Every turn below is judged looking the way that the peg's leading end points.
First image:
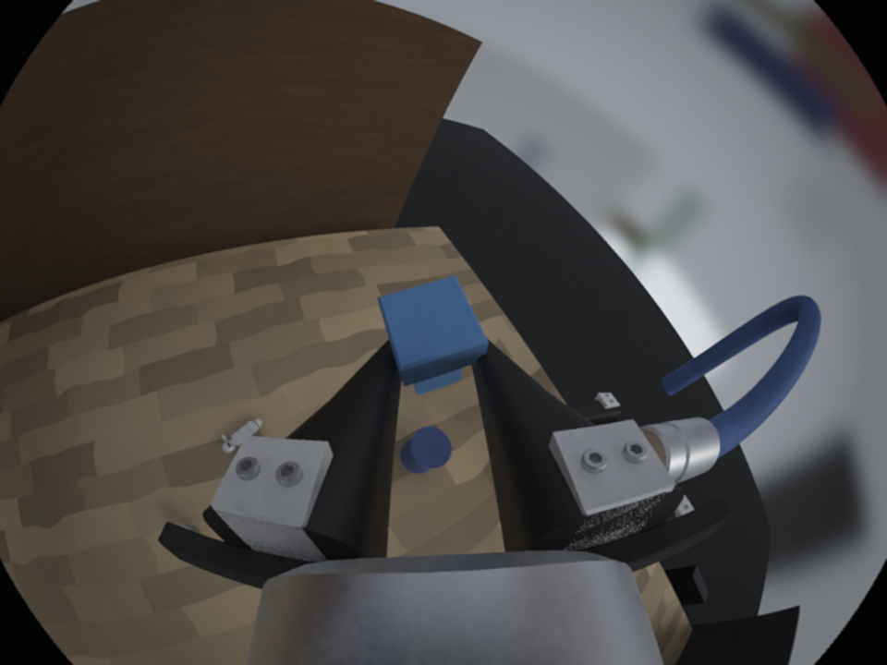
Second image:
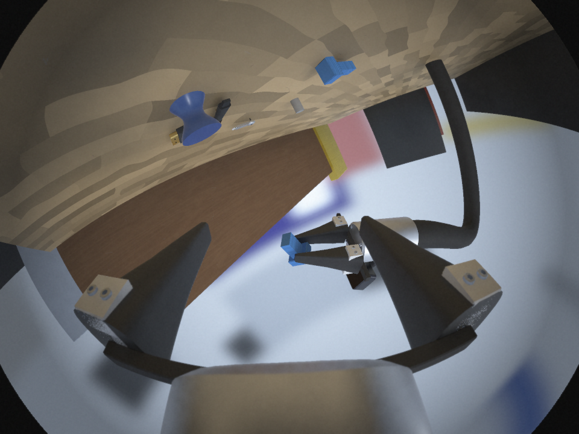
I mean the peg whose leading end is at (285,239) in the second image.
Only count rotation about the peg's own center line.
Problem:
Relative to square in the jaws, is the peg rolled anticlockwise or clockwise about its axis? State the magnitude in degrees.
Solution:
17 deg anticlockwise

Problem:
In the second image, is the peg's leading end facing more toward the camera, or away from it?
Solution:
toward
